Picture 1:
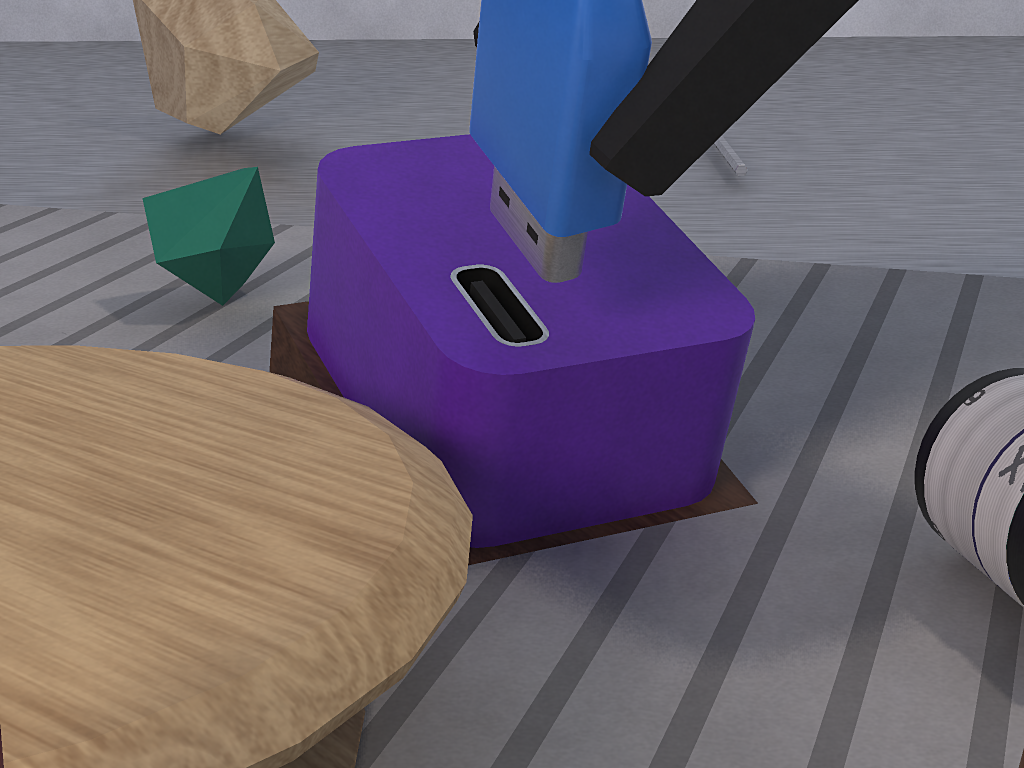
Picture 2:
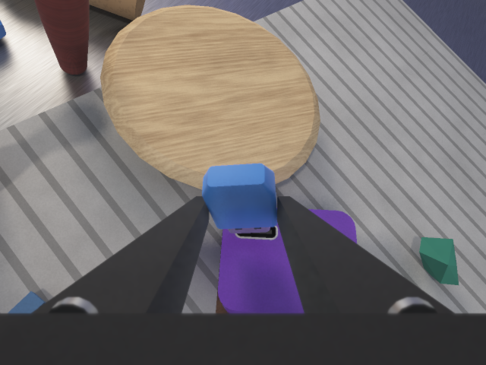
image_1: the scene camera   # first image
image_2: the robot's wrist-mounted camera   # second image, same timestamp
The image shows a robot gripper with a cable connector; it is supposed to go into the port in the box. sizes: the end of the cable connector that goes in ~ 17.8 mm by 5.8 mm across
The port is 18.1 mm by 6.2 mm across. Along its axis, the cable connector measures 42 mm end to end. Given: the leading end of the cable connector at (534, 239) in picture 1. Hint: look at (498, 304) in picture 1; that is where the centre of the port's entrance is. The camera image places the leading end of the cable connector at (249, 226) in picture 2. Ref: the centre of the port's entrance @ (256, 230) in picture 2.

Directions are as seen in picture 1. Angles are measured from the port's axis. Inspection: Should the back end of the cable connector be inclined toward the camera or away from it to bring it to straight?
The back end should be inclined 9° away from the camera.
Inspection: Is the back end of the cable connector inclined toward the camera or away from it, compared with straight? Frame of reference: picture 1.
The back end is inclined 9° toward the camera.
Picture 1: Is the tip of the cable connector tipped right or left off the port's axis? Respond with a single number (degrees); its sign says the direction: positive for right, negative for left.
1
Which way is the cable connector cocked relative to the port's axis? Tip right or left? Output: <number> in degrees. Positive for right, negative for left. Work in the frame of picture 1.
1
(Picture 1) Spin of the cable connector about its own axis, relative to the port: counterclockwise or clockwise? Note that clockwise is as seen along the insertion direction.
counterclockwise
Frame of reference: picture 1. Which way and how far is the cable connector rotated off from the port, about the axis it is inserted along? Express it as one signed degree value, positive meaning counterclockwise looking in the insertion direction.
+3°
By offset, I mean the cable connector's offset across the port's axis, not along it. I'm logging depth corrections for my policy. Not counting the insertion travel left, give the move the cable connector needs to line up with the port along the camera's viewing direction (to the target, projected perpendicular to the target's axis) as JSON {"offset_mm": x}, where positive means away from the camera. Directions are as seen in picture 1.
{"offset_mm": 1.9}
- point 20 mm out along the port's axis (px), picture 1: (517, 172)
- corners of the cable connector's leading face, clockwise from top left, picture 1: (484, 204), (523, 194), (587, 276), (546, 287)
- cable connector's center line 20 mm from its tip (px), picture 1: (551, 111)
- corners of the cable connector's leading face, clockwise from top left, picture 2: (228, 221), (269, 219), (270, 232), (228, 233)
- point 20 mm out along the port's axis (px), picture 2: (257, 215)
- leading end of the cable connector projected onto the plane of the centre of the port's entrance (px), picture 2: (248, 234)
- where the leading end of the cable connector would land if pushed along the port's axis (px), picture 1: (523, 315)
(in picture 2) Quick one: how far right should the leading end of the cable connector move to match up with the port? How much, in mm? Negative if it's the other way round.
3.3
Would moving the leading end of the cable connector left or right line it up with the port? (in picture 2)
right
